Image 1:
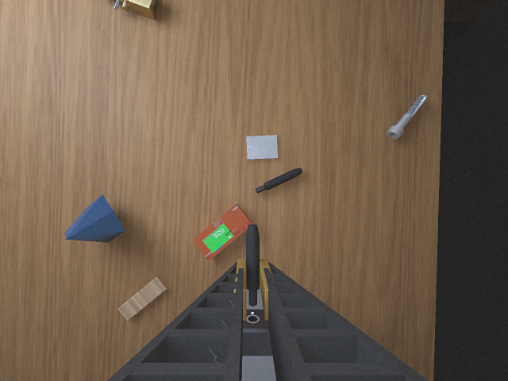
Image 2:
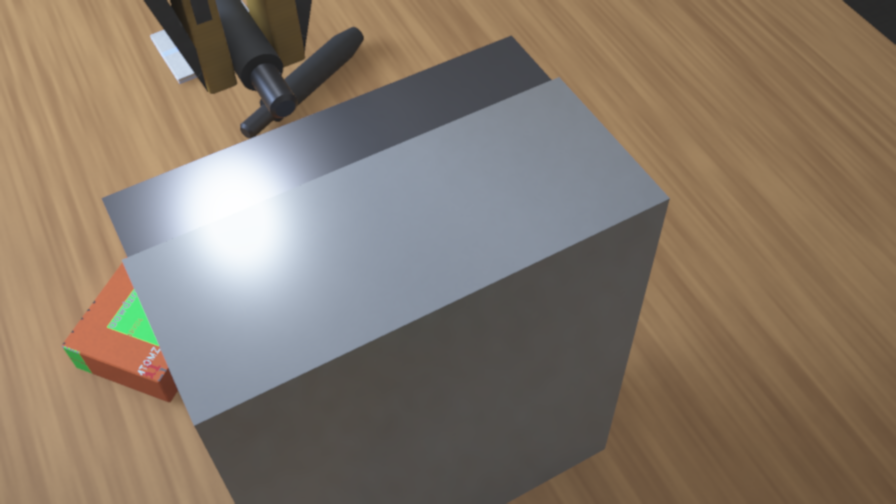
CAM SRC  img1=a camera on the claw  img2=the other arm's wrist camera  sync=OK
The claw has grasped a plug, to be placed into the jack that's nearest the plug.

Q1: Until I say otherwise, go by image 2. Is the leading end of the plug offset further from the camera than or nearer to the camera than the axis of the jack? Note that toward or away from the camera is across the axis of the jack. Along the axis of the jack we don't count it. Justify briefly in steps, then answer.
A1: Image 2: tip at (285, 108), jack at (310, 154)
Image 1: tip at (253, 304), jack at (252, 318)
Let g be the gap along the axis, d the offset away from image 2's camera, and s the offset to the right in image 2
s ≈ 0.7 mm
In image 2 it looks 9.3 mm out along the axis: 0.75 g - 0.66 d = 9.3
In image 1 it looks 7.7 mm out along the axis: 0.84 g + 0.53 d - 0.12 s = 7.7
Solving: g = 10.6 mm, d = -2.1 mm
=> nearer
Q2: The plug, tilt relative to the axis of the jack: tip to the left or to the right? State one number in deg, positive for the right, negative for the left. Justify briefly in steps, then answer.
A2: Tip at (285, 108)
30 mm back along its center line: (225, 15)
If it were straight, that would be at (225, 15)
The difference has a component of 0.6 px to the left
At about 5.06 px/mm, that's 0.6 / 5.06 = 0.1 mm
Its rear end leans asin(0.1 / 30) = 0° that way
=> 0
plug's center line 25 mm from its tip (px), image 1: (252, 265)
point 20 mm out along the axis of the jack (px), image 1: (252, 288)
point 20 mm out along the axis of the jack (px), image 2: (267, 86)
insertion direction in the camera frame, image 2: [0.49, 0.70, -0.53]
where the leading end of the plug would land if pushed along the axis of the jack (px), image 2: (309, 145)
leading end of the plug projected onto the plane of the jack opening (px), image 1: (253, 321)
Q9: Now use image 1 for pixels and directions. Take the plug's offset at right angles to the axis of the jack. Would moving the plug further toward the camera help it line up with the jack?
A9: No
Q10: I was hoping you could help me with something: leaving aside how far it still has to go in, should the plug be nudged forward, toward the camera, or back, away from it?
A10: back
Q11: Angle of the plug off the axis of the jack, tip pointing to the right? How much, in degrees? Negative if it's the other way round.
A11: 0
